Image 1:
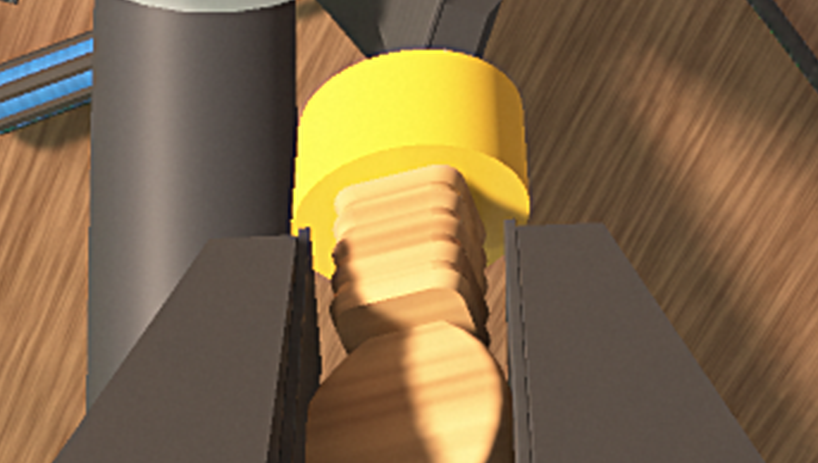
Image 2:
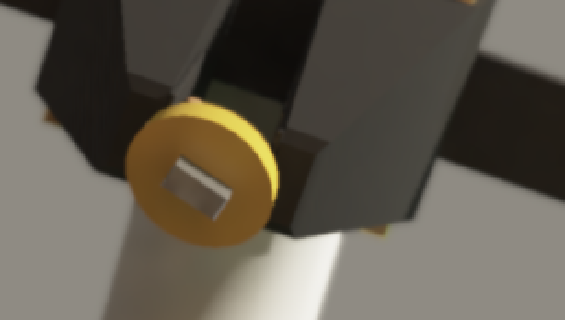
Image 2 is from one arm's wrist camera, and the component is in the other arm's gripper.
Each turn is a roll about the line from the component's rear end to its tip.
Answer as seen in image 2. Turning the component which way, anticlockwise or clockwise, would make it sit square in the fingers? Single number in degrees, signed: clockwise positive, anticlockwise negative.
-15
